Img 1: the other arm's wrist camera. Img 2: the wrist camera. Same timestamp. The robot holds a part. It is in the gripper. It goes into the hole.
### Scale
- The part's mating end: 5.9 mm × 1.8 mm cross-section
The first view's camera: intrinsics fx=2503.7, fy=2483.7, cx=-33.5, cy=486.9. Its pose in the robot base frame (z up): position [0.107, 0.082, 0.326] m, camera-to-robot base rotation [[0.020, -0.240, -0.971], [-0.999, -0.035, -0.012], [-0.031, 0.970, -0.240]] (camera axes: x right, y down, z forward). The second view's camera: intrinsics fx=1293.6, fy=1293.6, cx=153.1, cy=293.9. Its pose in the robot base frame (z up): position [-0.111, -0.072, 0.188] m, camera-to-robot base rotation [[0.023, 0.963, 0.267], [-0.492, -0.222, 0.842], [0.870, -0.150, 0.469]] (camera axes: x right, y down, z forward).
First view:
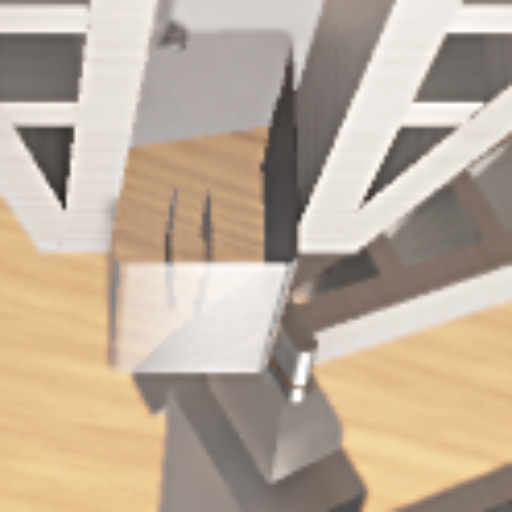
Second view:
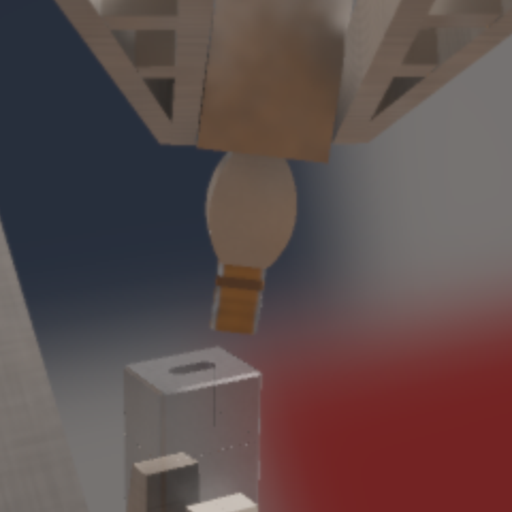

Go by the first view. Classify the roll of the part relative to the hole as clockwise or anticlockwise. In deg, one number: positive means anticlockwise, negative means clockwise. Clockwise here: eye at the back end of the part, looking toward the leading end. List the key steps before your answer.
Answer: Across its leading end, its midline runs from (280, 325) to (302, 314)
Matched to the hole, that would run from (278, 319) to (304, 319)
So it's rolled about 27° clockwise
So: -27
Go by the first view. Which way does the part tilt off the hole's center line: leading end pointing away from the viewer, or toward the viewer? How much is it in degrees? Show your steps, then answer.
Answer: Leading end at (291, 319)
30 mm back along its center line: (261, 471)
If it were straight, that would be at (258, 425)
The difference has a component of 45.3 px toward the viewer
At about 11.52 px/mm, that's 45.3 / 11.52 = 3.9 mm
Its back end leans asin(3.9 / 30) = 7° that way, so its leading end points away from the viewer
So: Away, 7°
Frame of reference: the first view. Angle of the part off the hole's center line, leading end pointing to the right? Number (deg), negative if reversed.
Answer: -2
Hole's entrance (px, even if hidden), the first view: (185, 270)
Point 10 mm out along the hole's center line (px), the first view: (178, 313)
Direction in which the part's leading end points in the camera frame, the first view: [-0.04, -0.36, -0.93]
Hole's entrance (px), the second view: (192, 368)
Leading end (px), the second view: (233, 330)
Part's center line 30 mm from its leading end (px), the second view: (267, 87)
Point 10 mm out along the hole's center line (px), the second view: (192, 295)
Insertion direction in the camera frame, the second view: [0.00, 0.95, 0.32]
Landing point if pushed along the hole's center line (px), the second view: (232, 387)
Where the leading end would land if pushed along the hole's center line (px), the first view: (301, 287)
